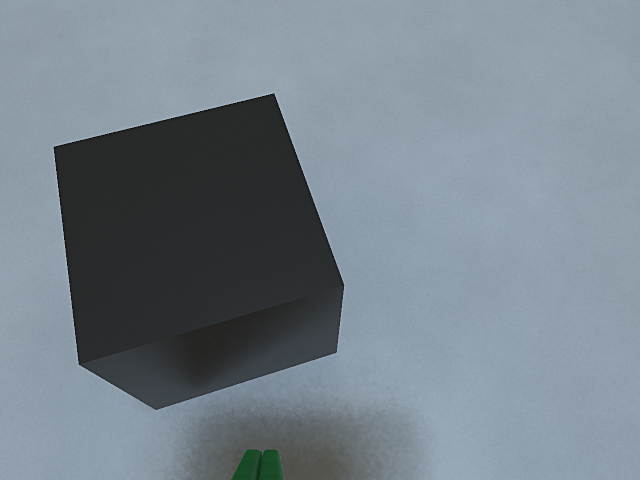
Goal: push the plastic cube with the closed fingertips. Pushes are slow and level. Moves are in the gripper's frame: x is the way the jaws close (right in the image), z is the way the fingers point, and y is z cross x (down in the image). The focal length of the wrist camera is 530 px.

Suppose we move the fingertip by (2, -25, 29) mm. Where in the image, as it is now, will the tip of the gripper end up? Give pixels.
(283, 274)

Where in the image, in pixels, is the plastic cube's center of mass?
(211, 261)

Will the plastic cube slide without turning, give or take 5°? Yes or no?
No

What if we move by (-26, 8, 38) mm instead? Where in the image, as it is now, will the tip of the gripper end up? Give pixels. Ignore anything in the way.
(178, 374)

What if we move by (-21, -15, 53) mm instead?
(202, 266)
